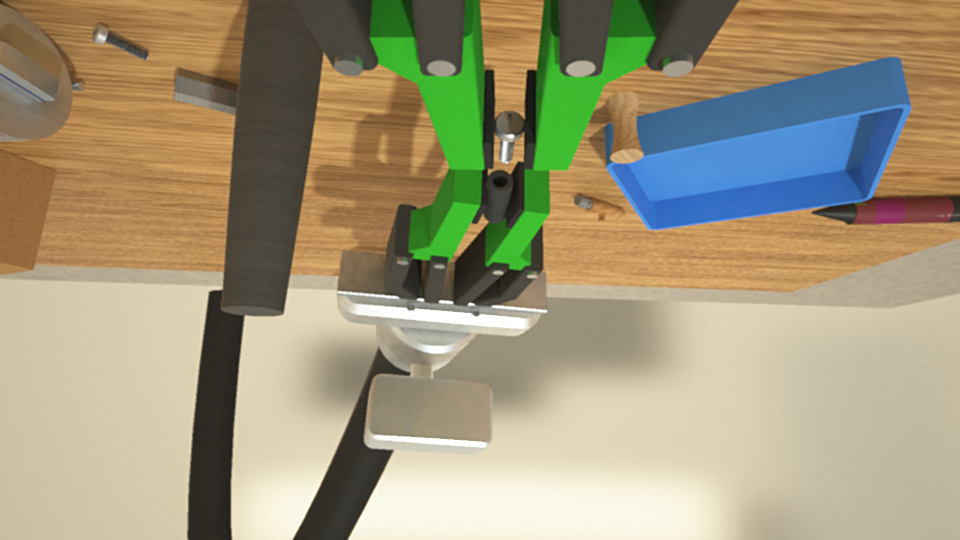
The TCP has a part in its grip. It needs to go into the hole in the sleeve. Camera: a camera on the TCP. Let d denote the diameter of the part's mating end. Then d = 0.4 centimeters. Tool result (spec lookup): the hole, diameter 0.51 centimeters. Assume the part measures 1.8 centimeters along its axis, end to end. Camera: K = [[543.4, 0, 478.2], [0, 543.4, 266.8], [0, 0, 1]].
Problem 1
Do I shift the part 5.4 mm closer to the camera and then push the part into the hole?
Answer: Not yet. That move goes the wrong way. Swing the part's tail end 5 degrees farther from the camera, pivoting on its tip. Shift the part 5.4 mm farther from the camera. Then push it straight in.

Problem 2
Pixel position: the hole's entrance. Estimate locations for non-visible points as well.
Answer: (500, 180)

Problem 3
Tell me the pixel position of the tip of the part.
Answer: (505, 157)

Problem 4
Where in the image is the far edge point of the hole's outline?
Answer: (501, 173)

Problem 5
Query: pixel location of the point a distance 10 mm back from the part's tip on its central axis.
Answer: (507, 139)

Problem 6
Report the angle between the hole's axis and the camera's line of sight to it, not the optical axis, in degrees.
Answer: 30

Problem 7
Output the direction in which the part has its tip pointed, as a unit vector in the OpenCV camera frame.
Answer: [-0.01, 0.27, 0.96]

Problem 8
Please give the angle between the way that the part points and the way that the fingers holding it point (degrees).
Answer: 5

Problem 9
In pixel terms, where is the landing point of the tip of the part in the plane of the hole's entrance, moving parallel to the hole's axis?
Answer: (499, 195)
